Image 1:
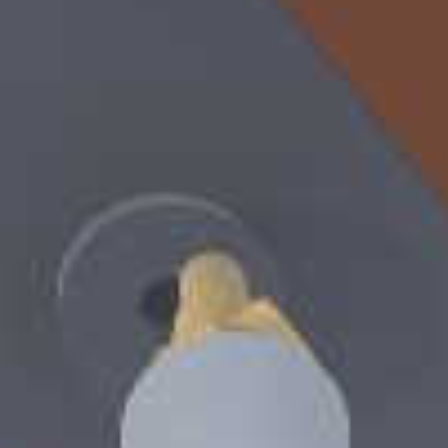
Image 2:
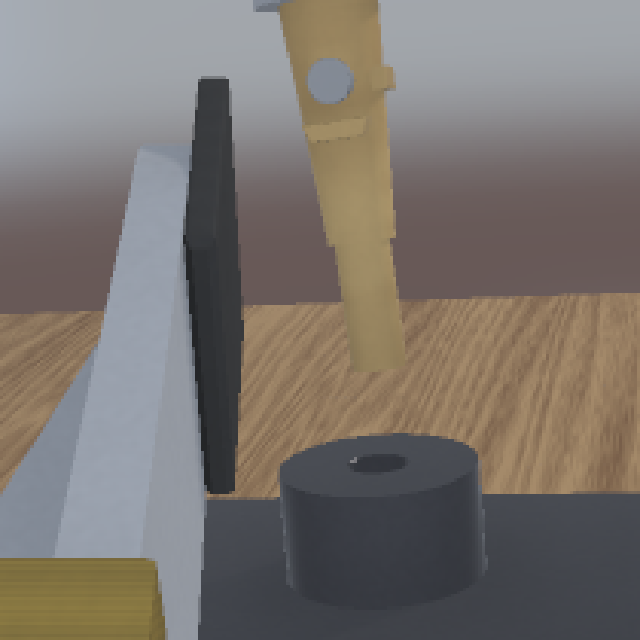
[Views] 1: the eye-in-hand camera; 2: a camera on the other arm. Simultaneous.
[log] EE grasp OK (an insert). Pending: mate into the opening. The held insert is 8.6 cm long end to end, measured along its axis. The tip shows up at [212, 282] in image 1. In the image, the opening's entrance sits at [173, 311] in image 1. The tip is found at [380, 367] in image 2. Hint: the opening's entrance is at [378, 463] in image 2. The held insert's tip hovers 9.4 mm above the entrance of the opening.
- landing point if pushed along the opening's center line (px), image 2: [388, 477]
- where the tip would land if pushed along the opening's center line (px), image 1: [200, 267]
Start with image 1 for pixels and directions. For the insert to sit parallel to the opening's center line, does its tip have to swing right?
no
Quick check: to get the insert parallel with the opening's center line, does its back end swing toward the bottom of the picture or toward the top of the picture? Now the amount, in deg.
up, 9 degrees
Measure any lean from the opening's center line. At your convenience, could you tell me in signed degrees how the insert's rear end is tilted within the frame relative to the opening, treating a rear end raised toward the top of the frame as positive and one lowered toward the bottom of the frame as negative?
-9°
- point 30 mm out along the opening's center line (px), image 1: [209, 383]
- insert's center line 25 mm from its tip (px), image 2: [336, 62]
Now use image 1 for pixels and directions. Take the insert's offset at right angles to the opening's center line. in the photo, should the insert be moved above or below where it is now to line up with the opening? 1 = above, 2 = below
2
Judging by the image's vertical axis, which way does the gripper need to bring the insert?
Down
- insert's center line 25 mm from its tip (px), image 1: [230, 404]
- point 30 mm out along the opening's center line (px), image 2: [351, 112]
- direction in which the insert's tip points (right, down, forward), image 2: [0.14, 0.99, 0.07]
